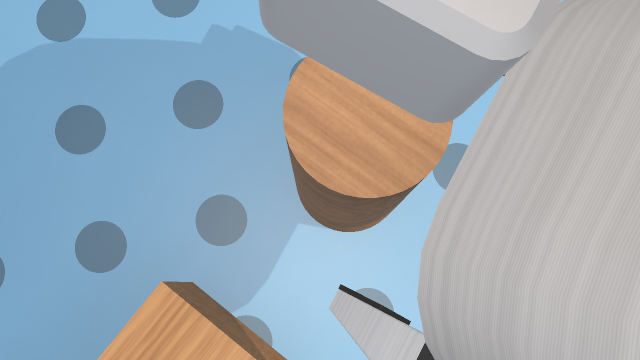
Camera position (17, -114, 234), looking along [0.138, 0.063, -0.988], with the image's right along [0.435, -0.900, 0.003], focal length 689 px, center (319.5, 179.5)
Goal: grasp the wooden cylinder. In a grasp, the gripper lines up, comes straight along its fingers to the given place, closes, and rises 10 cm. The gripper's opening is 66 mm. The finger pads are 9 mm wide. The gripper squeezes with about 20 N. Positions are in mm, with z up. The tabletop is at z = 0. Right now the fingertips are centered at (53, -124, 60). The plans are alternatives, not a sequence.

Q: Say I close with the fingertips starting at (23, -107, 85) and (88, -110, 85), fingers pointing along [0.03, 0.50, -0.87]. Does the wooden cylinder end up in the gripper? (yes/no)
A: yes

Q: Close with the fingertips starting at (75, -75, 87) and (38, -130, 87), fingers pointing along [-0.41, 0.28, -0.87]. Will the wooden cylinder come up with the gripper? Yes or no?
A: Yes

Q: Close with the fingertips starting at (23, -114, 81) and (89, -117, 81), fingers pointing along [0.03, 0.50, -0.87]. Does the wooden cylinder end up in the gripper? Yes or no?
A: Yes

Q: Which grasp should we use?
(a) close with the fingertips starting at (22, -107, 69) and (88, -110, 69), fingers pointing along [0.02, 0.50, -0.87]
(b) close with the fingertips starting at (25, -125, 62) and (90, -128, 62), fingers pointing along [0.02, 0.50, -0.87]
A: (a)

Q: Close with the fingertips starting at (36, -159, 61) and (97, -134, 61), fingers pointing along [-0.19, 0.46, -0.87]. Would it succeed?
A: No

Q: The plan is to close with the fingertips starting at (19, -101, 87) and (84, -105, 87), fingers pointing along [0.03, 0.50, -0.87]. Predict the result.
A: It's held firmly, and lifts cleanly.
